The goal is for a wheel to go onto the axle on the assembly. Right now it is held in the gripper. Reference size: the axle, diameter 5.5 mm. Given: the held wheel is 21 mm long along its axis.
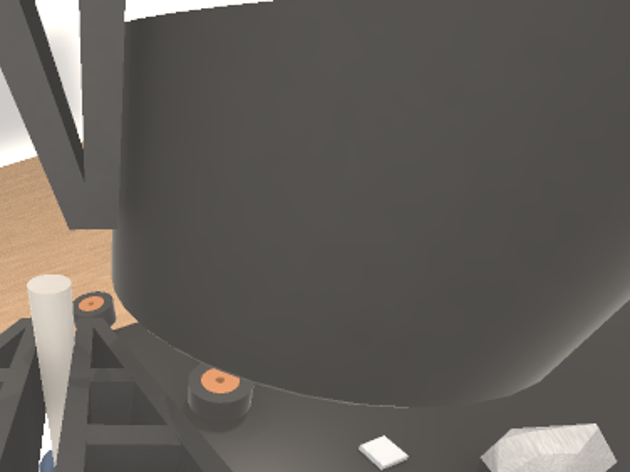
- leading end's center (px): (297, 282)
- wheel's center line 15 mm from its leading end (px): (362, 114)
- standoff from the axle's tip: 1 mm
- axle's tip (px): (49, 283)
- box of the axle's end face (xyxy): [27, 274, 71, 294]
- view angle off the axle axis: 64.9°
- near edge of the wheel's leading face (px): (354, 411)
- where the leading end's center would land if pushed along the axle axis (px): (293, 293)
